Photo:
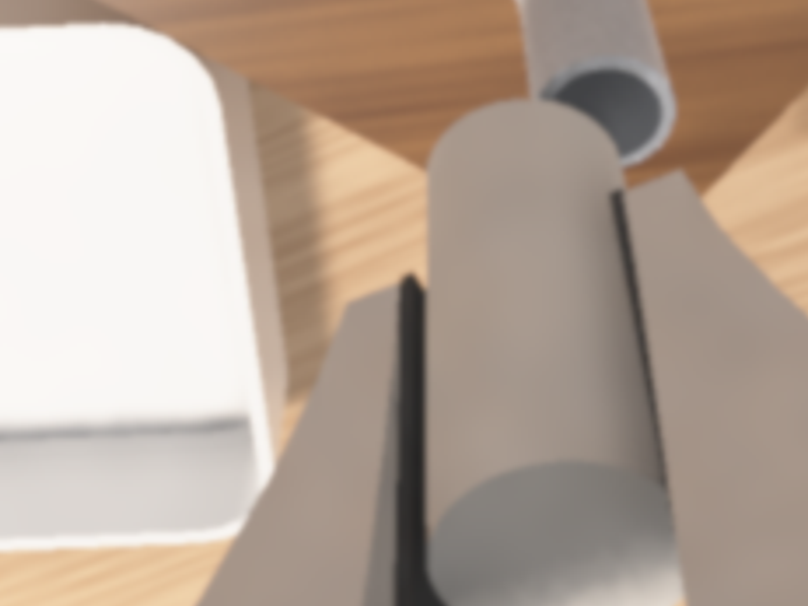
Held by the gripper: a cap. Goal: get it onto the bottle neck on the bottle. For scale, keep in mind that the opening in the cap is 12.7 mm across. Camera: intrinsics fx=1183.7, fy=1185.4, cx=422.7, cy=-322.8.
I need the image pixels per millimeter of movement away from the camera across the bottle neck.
10.0
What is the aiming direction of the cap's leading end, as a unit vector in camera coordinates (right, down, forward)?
[0.00, -0.35, 0.94]
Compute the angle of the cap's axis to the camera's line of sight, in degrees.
43.4°
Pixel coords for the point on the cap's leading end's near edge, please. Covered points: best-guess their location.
x=510, y=97
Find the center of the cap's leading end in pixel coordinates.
x=523, y=176
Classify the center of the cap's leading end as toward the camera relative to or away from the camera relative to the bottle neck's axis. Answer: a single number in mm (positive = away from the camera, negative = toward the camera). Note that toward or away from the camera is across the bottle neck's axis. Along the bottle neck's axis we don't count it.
3
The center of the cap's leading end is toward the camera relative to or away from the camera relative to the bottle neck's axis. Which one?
away
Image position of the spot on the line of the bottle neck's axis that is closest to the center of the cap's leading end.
x=607, y=130
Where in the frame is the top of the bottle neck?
x=604, y=115
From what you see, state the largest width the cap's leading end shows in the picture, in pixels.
194 px
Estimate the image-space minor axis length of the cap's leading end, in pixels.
153 px
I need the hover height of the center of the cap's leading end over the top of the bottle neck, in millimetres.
2 mm
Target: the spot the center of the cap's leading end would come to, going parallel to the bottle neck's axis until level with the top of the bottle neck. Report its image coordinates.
x=521, y=161
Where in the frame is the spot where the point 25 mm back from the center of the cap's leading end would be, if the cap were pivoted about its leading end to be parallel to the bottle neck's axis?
x=556, y=486
